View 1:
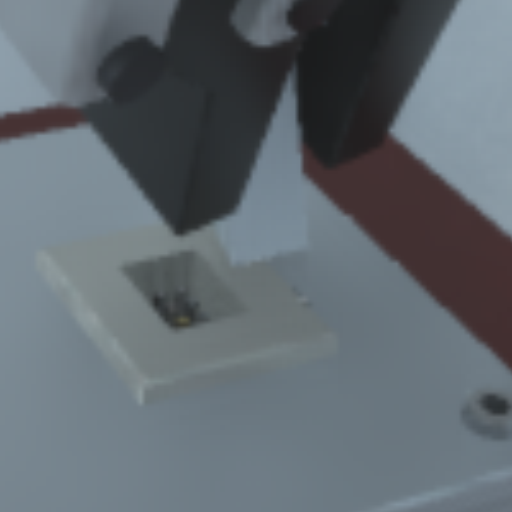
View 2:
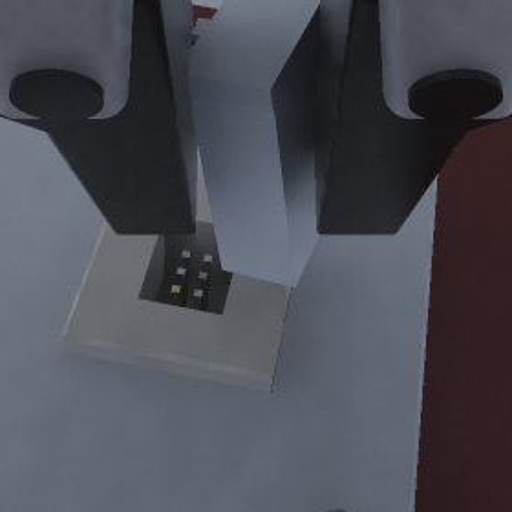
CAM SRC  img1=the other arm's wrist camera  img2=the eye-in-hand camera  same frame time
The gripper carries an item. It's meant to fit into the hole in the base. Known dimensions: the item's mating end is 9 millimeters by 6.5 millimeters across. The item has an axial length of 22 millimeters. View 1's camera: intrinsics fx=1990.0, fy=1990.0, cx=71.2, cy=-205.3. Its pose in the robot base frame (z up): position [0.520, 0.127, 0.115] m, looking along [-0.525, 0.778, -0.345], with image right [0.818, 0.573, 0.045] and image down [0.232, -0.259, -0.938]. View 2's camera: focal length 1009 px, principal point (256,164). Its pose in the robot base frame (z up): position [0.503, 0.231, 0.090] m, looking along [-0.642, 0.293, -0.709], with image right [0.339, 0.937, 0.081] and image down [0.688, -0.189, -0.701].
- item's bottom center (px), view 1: (254,227)
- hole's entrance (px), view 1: (183,288)
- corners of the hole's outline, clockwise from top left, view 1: (118,266), (194,248), (251,311), (172,331)
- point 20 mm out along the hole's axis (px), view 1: (199,73)
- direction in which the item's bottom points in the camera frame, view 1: [0.12, 0.90, 0.42]
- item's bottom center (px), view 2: (278,241)
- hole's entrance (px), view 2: (192,262)
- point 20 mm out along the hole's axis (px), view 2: (202,89)
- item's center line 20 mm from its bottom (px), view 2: (253,55)
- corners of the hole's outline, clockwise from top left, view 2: (165,214), (243,229), (222,315), (137,298)
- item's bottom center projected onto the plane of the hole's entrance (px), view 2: (274,268)
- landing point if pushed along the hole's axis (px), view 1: (250,264)
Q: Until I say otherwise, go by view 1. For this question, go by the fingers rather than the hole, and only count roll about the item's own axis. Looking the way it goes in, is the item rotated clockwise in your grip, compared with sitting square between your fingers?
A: Yes
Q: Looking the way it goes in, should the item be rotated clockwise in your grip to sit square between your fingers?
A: No
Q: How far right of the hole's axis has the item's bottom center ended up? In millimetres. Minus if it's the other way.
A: +5.4
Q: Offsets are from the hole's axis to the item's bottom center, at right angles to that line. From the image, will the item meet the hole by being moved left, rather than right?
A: Yes
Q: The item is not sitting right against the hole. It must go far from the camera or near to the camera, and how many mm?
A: Near to the camera, by 4.6 mm.
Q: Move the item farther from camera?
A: No
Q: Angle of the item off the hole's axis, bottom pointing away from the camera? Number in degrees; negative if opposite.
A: +6
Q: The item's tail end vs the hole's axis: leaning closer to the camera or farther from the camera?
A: closer
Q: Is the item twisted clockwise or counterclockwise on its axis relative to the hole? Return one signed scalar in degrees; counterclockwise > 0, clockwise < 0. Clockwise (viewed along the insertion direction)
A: -12
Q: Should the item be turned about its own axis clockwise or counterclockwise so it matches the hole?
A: counterclockwise
